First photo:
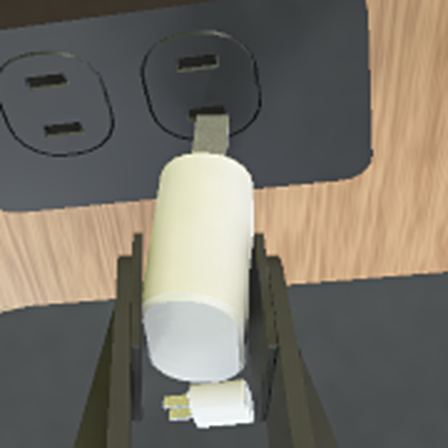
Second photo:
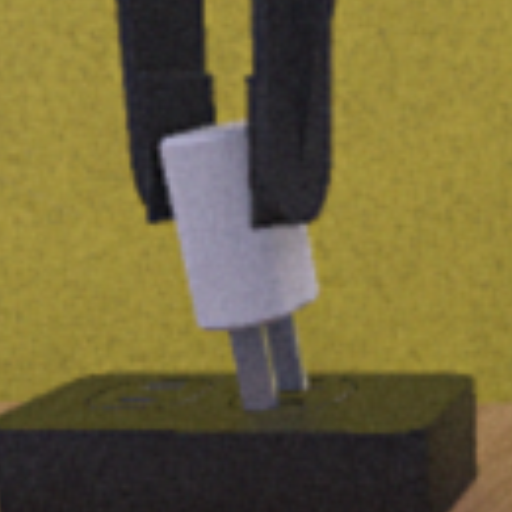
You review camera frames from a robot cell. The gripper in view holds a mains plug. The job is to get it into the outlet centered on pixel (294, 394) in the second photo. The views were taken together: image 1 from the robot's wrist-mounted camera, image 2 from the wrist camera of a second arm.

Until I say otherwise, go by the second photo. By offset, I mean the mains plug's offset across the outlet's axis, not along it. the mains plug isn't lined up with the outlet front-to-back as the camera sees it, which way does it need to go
back, away from the camera
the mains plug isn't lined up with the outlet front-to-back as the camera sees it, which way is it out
forward, toward the camera
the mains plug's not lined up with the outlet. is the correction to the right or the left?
to the right
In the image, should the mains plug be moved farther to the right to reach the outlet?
Yes
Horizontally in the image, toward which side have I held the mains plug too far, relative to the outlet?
The left.
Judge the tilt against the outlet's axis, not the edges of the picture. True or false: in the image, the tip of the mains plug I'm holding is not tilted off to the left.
True
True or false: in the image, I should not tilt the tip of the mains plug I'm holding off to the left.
False
